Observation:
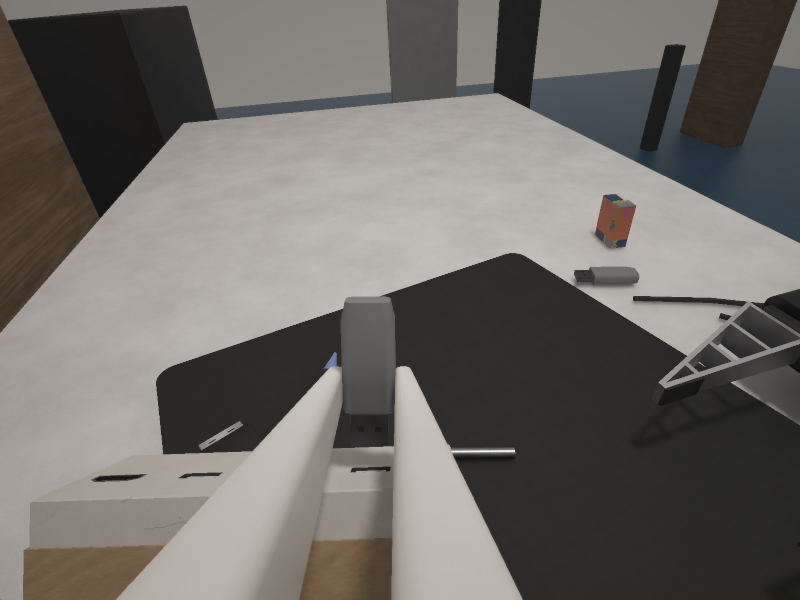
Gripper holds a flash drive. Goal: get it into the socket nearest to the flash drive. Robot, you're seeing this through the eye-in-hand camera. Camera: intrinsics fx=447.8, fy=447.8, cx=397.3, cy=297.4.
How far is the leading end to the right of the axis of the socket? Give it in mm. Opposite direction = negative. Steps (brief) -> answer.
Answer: Leading end at (370, 442), socket at (370, 469)
Gap along the axis ≈ 8.5 mm
Pushed straight in, it lands at (371, 469)
Its miss has a component of 0.4 px right
Scale that way ≈ 3.17 px/mm
Offset = 0.4 / 3.17 = 0.1 mm
Answer: 0.1
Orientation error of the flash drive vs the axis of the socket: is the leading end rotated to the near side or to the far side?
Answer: far side
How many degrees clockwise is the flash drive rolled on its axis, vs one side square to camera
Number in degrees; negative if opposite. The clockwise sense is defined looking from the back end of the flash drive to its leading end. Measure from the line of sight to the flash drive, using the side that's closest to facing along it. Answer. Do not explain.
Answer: 4
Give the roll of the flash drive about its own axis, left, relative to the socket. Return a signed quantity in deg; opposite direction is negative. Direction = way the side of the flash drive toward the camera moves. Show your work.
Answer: Across its leading end, its midline runs from (351, 442) to (388, 442)
Matched to the socket, that would run from (351, 441) to (388, 442)
So it's rolled about 1° right
Answer: -1
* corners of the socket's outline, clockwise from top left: (351, 467), (390, 466), (390, 471), (349, 472)
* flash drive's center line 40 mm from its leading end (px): (368, 321)
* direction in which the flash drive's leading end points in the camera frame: [0.00, 0.97, 0.23]
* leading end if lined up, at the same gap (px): (369, 442)
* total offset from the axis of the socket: 0.1 mm
